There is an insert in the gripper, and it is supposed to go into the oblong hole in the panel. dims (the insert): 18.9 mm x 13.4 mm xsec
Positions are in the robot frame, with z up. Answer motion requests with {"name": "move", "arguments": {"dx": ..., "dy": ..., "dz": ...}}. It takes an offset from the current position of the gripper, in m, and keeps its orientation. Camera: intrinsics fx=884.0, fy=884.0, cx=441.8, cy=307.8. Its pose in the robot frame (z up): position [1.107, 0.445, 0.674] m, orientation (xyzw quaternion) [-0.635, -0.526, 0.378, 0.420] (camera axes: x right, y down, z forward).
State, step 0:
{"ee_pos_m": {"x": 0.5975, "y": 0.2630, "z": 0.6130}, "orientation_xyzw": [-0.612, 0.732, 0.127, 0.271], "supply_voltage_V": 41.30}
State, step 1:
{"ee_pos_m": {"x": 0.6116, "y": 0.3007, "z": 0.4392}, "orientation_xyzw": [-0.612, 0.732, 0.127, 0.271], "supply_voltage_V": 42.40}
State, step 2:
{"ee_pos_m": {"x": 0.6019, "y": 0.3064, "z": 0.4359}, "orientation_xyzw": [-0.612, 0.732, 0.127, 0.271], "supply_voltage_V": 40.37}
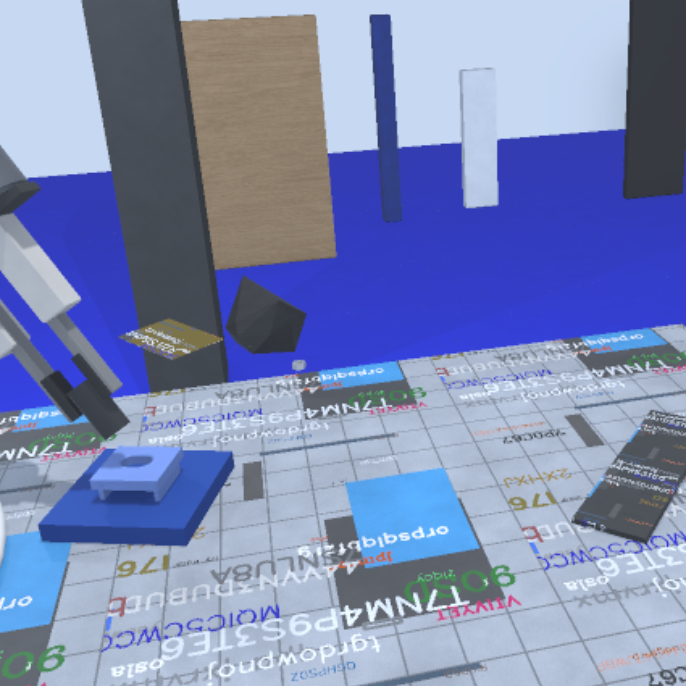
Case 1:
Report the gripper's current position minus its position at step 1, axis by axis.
{"x": -0.0097, "y": 0.0057, "z": -0.0033}

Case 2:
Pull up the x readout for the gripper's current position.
0.6019

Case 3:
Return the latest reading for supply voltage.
40.37 V

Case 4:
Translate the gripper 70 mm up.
{"name": "move", "arguments": {"dx": 0.0000, "dy": 0.0000, "dz": 0.0700}}
